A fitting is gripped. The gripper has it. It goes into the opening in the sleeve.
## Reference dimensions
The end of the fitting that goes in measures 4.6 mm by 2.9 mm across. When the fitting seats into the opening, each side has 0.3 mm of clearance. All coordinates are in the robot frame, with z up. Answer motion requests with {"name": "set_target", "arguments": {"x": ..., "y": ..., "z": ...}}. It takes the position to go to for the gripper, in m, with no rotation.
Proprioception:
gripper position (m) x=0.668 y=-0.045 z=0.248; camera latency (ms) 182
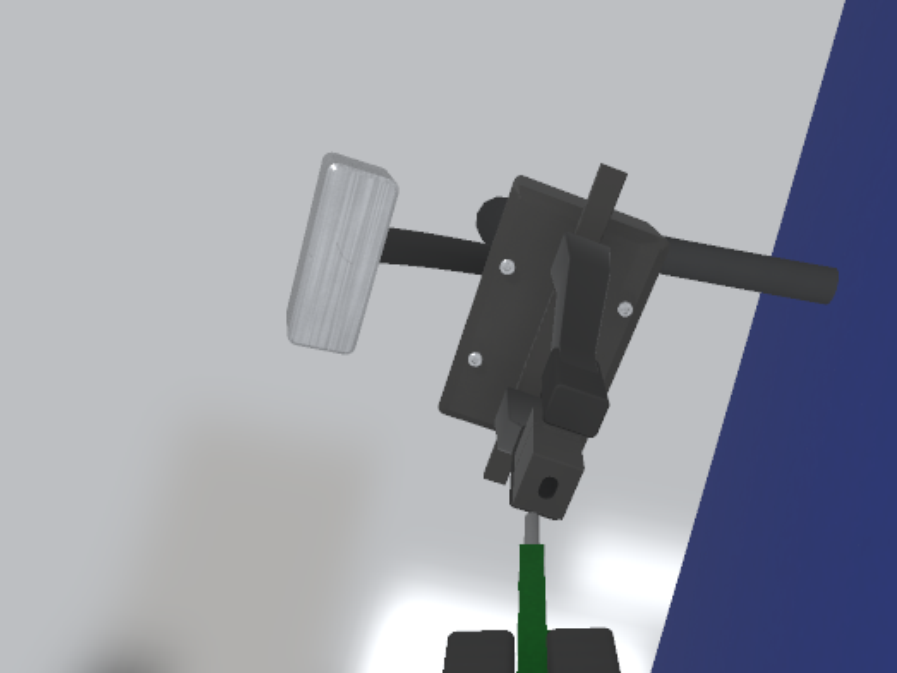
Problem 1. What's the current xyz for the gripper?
x=0.668 y=-0.045 z=0.248
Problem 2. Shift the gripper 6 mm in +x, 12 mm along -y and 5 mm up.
{"name": "set_target", "arguments": {"x": 0.674, "y": -0.057, "z": 0.253}}
